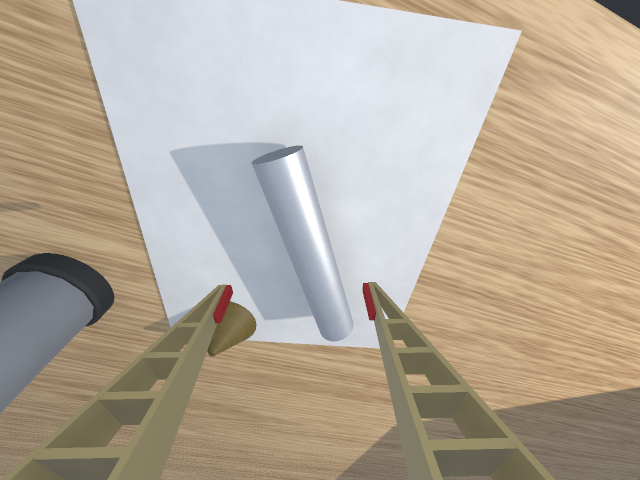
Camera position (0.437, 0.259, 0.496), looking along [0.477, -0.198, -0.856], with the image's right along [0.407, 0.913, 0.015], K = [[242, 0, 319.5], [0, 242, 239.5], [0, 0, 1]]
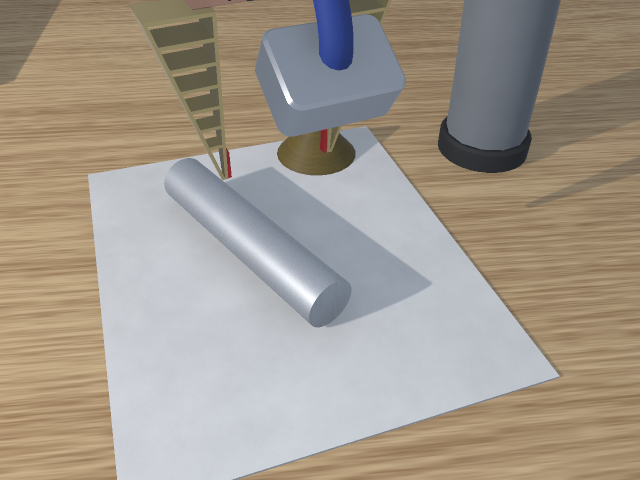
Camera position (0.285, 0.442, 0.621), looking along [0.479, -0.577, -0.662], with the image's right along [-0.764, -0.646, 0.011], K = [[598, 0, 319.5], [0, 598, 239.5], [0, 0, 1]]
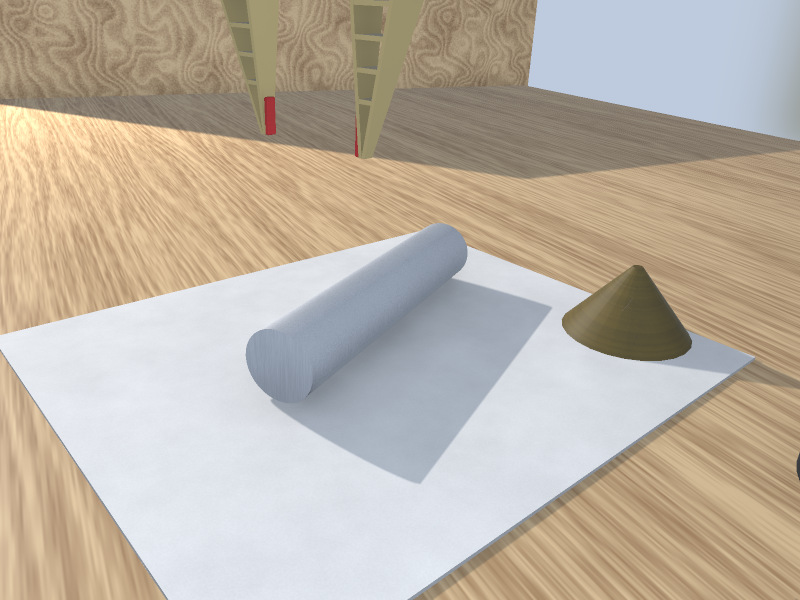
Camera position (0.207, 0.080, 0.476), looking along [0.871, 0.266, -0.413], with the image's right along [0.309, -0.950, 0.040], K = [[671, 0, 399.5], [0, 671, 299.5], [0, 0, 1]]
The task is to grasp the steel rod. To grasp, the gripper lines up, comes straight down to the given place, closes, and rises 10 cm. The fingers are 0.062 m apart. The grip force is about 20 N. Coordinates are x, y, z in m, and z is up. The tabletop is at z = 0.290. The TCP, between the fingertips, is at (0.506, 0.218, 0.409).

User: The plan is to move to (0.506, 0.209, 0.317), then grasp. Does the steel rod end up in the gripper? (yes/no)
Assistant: no

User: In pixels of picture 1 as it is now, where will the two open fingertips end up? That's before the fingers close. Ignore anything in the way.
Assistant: (256, 214) and (333, 213)

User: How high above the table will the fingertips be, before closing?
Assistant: 0.027 m

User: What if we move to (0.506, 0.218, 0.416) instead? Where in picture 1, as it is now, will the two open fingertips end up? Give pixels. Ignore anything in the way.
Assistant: (228, 299) and (365, 297)

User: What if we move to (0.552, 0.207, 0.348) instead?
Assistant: (276, 280) and (354, 279)

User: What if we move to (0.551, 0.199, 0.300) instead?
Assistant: (275, 249) and (339, 248)

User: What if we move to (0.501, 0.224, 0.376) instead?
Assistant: (251, 240) and (359, 239)
